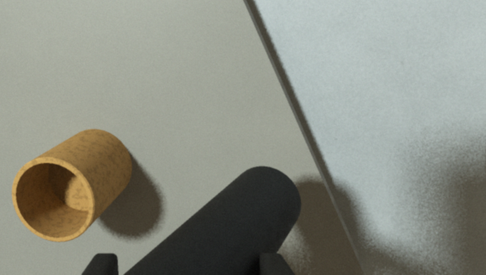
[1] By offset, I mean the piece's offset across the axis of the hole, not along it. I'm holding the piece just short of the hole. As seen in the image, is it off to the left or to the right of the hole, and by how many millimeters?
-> To the right, 60.0 mm

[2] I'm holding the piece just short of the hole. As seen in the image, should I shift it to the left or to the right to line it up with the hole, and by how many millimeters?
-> To the left, 60.0 mm

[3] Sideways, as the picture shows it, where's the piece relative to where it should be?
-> Too far right

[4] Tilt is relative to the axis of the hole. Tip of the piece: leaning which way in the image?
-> Right

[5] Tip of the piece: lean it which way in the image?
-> Left

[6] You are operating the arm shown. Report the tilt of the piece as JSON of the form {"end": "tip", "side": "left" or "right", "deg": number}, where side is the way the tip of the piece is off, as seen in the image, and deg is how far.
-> {"end": "tip", "side": "right", "deg": 14}

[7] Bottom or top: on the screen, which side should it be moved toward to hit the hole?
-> bottom

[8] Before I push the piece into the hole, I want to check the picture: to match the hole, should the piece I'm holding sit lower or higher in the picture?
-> lower
